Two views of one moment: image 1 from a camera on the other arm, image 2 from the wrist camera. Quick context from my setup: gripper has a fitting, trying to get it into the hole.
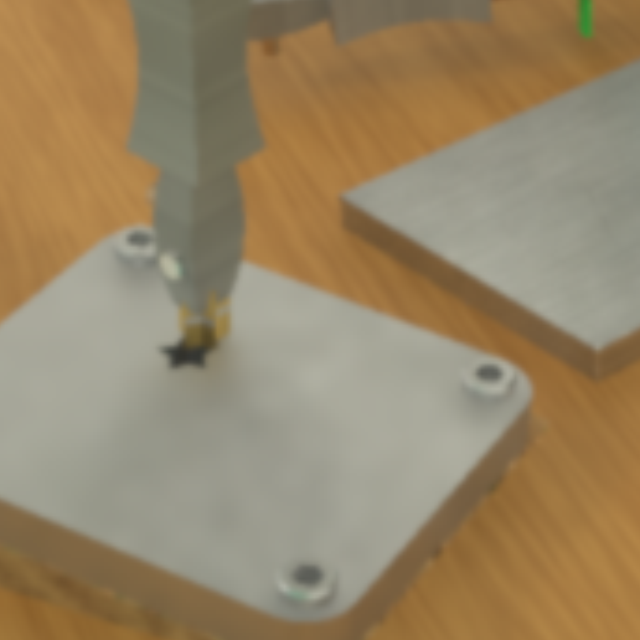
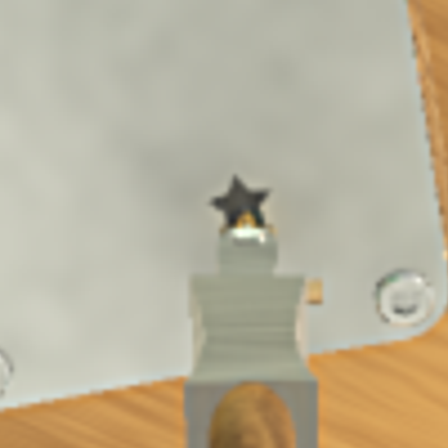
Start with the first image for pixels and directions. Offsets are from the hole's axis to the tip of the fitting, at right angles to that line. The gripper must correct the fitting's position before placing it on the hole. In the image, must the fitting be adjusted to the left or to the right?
To the left
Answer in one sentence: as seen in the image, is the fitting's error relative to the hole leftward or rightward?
Its error is rightward.
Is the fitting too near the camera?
No
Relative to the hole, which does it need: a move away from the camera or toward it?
toward
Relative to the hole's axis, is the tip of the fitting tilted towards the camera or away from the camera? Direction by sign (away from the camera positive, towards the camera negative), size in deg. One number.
0
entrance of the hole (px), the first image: (186, 353)
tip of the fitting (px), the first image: (203, 337)
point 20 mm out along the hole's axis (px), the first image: (182, 214)
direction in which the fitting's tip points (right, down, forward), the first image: [-0.07, 0.74, 0.67]
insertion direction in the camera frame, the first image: [-0.09, 0.74, 0.67]
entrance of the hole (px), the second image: (241, 205)
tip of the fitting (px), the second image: (246, 235)
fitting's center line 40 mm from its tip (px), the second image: (250, 386)
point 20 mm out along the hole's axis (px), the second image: (240, 270)
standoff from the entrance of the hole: 0.2 mm
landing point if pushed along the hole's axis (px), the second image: (246, 234)
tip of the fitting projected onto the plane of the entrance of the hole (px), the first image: (203, 338)
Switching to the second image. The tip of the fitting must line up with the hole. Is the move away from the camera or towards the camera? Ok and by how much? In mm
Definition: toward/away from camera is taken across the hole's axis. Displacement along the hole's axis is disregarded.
towards, 3.5 mm
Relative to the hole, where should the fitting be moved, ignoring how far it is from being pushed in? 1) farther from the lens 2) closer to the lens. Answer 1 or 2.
2
